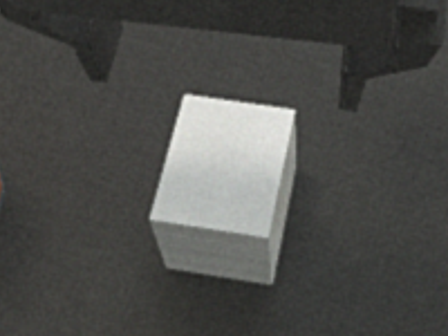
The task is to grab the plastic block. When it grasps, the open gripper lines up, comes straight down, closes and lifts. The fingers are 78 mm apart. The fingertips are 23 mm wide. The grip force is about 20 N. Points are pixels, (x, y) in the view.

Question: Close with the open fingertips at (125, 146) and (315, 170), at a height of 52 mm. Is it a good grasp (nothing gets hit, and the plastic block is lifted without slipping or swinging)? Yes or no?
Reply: No
